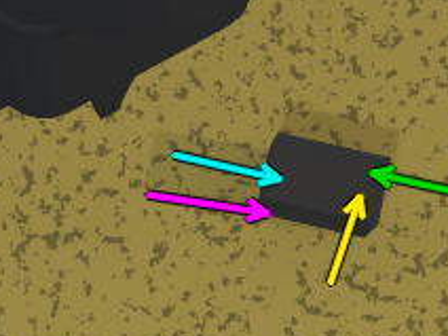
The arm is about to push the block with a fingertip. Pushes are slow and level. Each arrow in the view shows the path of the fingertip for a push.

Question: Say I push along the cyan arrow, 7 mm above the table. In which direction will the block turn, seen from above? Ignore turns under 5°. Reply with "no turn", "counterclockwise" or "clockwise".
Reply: no turn
